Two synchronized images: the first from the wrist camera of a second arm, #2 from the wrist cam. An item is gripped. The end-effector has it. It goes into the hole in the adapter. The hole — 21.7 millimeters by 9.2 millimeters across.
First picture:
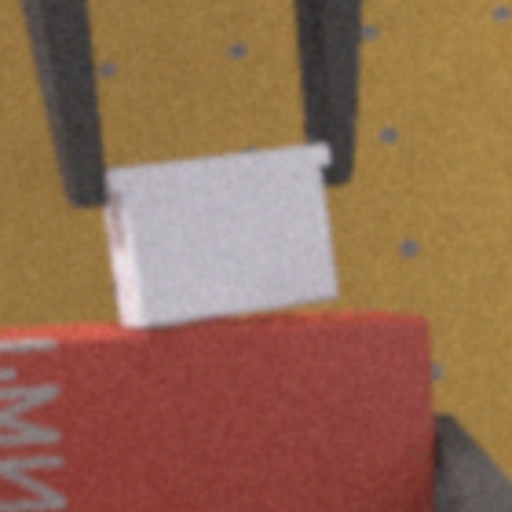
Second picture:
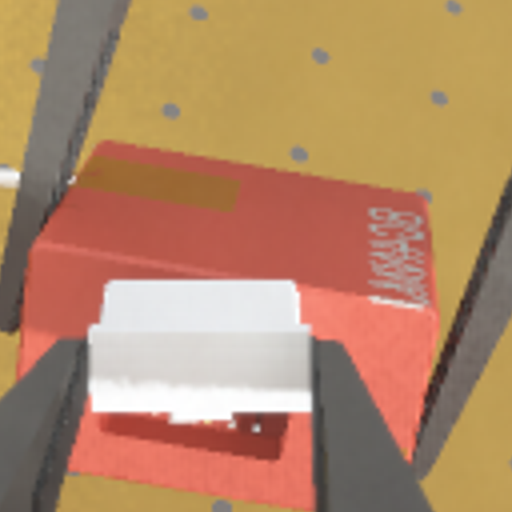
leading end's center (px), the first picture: (230,313)
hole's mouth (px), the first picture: (207,320)
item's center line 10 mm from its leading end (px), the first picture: (216,215)
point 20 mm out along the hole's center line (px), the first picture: (198,136)
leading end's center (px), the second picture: (201,315)
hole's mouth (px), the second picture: (194,412)
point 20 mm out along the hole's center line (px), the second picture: (173,491)
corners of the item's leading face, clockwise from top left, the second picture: (105,279), (296,279), (295,349), (108,350)
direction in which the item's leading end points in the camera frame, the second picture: [-0.04, -0.40, 0.91]
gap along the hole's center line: 1.1 mm
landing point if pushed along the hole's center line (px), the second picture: (202,311)
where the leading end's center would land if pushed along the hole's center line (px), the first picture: (231,324)
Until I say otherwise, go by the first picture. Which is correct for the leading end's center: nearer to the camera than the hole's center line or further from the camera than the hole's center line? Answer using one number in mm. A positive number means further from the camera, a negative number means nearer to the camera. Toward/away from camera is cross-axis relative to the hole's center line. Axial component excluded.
-12.2
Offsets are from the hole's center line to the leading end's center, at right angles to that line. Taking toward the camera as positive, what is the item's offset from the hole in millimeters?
12.2 mm
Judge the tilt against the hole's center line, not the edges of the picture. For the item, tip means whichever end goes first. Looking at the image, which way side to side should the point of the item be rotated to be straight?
Left
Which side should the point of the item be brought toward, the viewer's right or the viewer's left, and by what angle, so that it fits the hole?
The viewer's left, 6°
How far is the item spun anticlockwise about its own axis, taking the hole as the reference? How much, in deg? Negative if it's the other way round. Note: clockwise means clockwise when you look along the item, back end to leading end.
9
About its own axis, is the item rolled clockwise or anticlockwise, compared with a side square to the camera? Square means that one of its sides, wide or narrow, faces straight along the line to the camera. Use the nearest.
anticlockwise
